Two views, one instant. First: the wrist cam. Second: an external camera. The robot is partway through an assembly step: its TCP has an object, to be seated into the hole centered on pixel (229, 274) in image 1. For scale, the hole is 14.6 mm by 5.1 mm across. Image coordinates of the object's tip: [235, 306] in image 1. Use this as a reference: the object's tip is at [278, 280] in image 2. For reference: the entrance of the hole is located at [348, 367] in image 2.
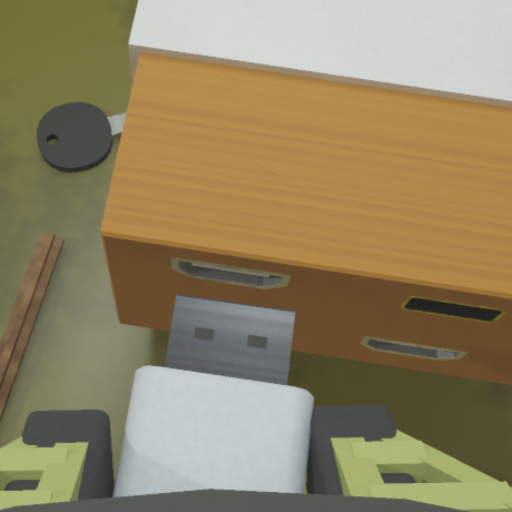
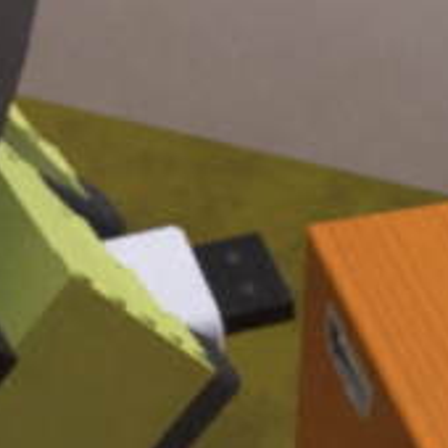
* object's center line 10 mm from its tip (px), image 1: [223, 390]
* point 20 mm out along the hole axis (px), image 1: [208, 416]
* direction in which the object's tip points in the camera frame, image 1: [0.15, -0.92, 0.36]
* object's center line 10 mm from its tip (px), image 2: [193, 299]
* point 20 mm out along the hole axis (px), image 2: [188, 395]
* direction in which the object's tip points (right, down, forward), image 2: [0.97, -0.22, 0.10]
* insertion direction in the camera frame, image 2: [0.97, -0.17, 0.14]
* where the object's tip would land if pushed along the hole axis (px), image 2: [359, 267]
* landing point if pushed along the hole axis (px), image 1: [246, 232]
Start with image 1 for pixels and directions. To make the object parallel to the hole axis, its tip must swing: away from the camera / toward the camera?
away
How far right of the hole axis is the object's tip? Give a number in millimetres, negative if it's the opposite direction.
1.4
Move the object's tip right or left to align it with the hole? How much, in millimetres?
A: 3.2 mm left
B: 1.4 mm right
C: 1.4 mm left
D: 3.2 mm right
C
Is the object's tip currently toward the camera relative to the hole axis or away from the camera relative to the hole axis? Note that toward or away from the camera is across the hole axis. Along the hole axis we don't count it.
toward
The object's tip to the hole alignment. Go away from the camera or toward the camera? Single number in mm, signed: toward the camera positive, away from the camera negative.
-16.2
